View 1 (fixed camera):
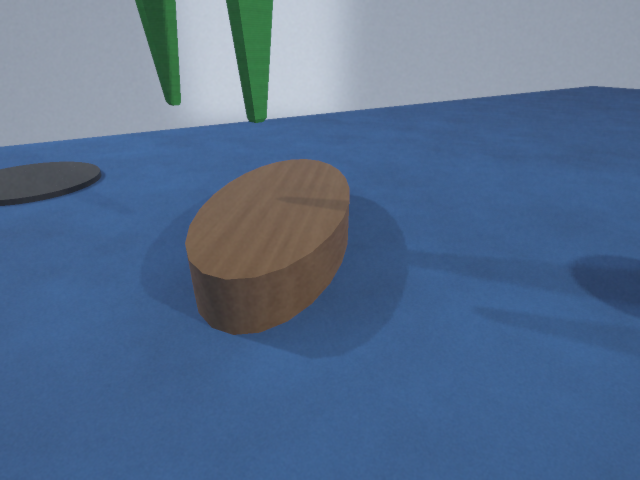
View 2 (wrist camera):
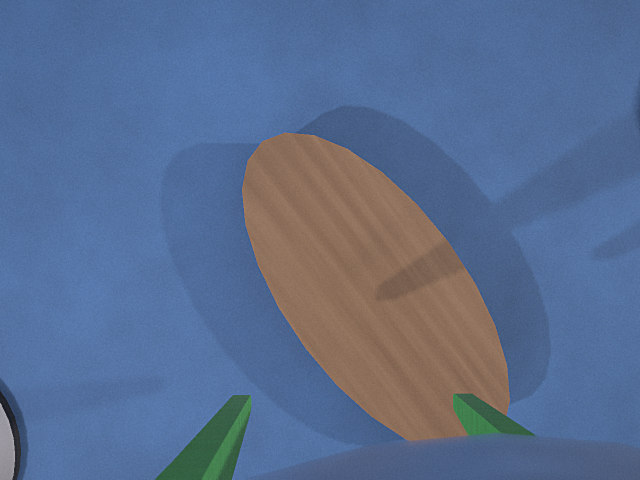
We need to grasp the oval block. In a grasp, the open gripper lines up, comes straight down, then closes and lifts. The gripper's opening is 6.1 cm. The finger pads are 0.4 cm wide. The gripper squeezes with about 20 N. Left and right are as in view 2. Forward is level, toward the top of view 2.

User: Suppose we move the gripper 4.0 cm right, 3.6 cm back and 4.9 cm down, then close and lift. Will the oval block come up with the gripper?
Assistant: No

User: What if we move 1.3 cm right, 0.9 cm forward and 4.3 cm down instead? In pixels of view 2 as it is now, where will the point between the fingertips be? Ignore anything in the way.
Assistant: (376, 336)

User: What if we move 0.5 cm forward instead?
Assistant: (352, 383)

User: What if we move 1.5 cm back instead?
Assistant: (352, 451)

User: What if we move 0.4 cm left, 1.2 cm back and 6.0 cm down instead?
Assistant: (332, 374)
